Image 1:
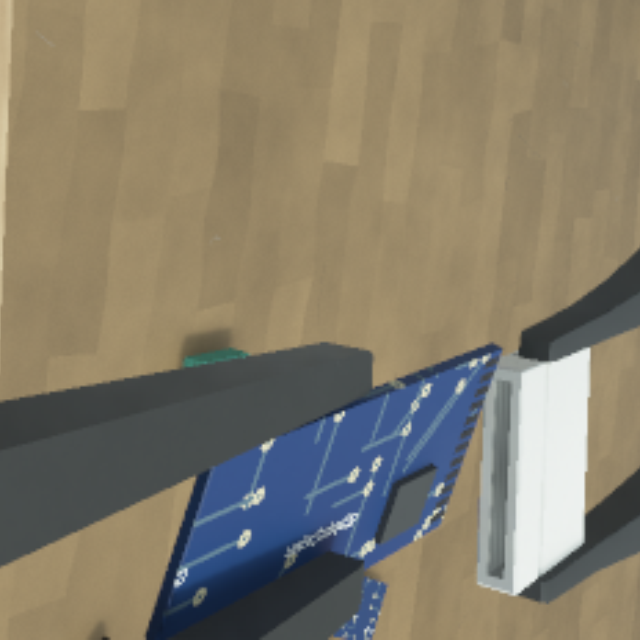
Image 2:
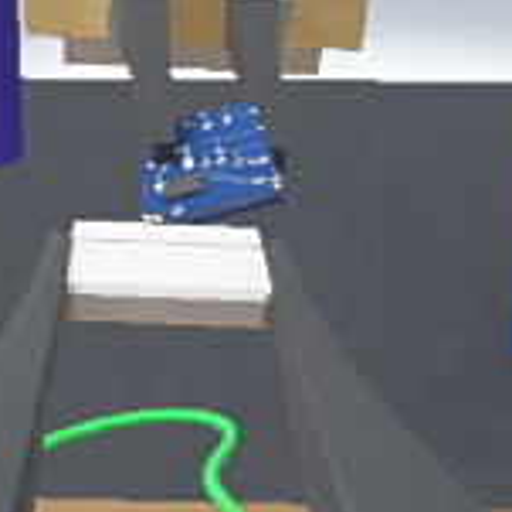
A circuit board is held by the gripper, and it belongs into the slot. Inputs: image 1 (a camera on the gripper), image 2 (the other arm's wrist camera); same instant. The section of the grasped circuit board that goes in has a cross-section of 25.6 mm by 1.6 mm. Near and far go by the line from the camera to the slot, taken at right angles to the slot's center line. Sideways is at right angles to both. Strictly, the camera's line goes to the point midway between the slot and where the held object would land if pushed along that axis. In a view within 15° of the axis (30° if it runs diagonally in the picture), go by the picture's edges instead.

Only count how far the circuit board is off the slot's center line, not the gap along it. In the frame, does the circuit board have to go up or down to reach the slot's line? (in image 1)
It has to go down in the frame.
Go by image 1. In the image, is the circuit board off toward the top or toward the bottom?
Top
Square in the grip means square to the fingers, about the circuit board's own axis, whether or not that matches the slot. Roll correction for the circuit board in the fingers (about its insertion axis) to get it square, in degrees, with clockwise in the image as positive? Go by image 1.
-18°
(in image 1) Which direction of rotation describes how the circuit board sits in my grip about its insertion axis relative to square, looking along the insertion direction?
Clockwise
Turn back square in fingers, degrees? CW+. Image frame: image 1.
-18°
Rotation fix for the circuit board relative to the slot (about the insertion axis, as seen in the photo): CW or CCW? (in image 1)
CCW
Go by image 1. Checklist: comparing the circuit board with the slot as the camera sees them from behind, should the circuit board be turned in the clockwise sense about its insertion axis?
No
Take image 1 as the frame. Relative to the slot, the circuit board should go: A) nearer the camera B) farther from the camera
B
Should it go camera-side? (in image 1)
No.
